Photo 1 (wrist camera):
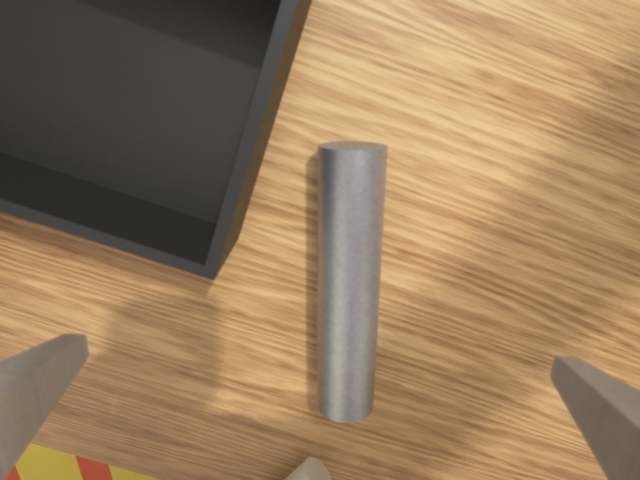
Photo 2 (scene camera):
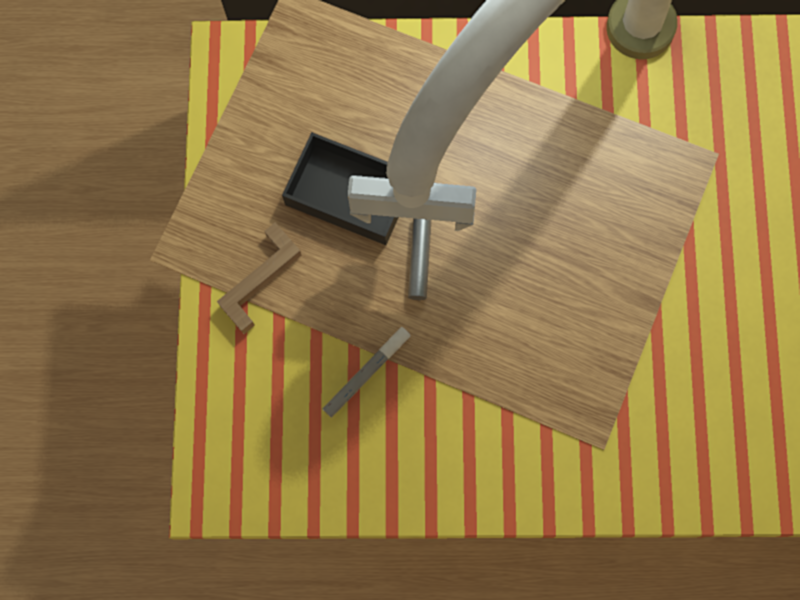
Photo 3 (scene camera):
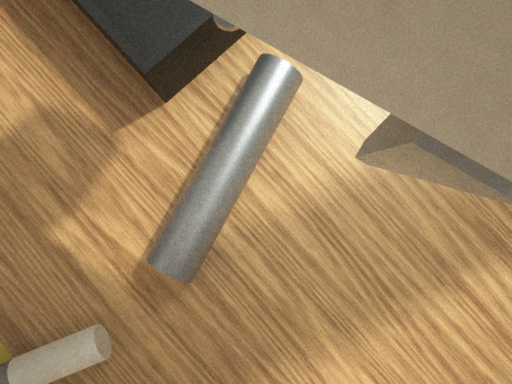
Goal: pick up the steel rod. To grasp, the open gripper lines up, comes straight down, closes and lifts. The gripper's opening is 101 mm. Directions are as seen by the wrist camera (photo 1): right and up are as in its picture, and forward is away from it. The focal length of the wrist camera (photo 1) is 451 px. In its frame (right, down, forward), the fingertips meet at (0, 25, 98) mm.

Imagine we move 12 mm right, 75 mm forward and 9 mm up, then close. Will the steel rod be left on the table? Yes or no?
No

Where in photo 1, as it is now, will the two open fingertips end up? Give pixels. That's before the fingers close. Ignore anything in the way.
(219, 275) and (482, 286)

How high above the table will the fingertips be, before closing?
9 mm

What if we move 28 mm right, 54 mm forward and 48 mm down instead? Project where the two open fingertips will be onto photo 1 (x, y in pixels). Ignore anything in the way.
(251, 451) and (552, 465)

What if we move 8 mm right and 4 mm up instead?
(122, 328) and (587, 349)

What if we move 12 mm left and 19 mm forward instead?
(77, 328) and (467, 345)

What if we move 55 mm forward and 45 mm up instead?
(171, 174) and (468, 186)

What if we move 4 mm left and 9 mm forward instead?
(90, 335) and (516, 355)

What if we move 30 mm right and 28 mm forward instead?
(247, 321) and (609, 337)

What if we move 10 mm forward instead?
(109, 334) and (530, 353)
